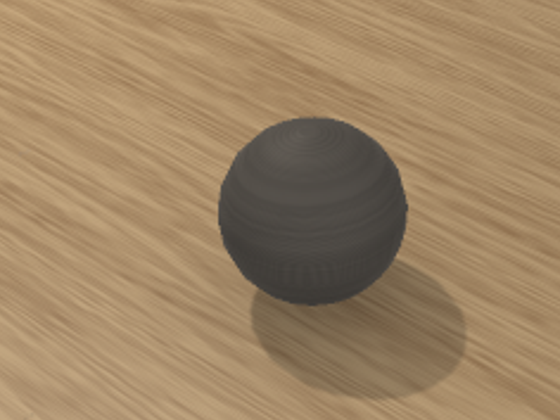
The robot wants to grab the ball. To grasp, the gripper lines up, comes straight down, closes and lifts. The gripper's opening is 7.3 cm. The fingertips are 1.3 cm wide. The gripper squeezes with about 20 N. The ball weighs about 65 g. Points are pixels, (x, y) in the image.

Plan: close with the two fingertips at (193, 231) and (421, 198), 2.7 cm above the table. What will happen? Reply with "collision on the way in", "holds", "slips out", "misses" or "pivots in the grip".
holds
